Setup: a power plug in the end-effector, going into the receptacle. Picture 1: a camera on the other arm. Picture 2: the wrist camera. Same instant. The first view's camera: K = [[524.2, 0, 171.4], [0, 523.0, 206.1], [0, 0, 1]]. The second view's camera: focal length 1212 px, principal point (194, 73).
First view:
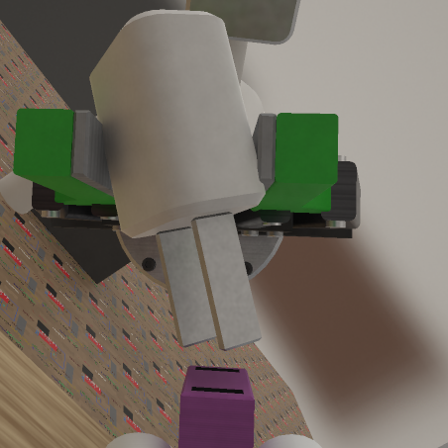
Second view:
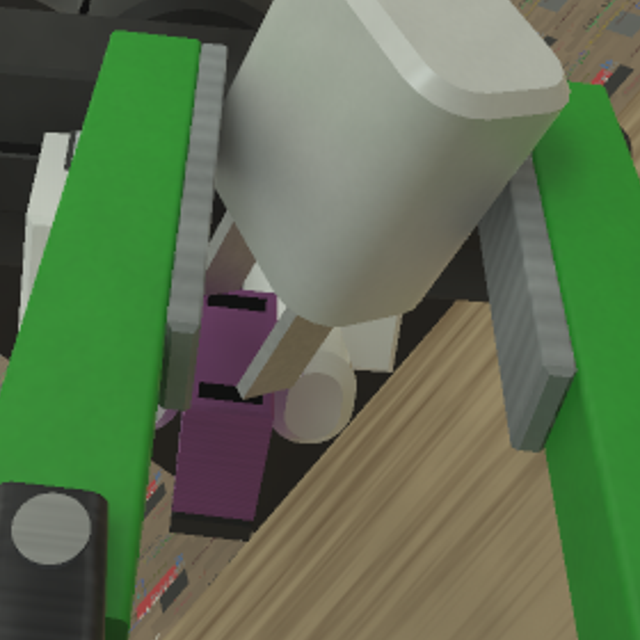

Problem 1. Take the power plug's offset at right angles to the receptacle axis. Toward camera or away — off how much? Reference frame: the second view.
2.6 mm toward the camera.
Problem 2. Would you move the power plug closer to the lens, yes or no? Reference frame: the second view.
No
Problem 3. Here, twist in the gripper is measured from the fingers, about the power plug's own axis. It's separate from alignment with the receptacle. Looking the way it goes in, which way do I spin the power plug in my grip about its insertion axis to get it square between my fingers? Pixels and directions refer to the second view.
Clockwise
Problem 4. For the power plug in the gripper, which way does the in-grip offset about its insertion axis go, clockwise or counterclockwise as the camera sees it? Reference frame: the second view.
counterclockwise
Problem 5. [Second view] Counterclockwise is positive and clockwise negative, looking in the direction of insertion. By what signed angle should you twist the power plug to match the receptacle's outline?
-31°
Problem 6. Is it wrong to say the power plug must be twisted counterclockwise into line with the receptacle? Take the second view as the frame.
Yes
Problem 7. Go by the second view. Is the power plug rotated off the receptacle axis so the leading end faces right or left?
Left
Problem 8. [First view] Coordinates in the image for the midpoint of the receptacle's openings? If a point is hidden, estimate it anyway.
(217, 379)
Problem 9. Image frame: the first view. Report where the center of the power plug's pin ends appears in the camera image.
(218, 344)
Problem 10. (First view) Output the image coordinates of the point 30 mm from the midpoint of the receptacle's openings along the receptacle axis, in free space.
(224, 174)
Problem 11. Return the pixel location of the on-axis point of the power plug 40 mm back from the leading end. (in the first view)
(162, 94)
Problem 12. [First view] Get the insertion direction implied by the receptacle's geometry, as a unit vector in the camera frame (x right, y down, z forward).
[-0.04, 1.00, -0.09]
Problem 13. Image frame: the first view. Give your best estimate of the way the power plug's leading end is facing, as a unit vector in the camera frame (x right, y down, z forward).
[0.21, 0.97, -0.12]
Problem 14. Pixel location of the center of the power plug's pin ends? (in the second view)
(236, 338)
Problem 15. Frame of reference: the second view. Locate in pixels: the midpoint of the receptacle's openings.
(233, 346)
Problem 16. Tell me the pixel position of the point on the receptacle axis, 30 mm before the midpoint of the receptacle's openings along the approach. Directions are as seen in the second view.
(265, 145)
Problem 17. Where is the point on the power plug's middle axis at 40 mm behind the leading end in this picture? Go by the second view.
(399, 69)
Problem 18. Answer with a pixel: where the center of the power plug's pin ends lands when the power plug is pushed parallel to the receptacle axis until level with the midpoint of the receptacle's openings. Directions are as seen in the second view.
(232, 365)
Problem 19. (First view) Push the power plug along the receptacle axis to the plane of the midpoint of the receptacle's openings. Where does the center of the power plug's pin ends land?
(217, 374)
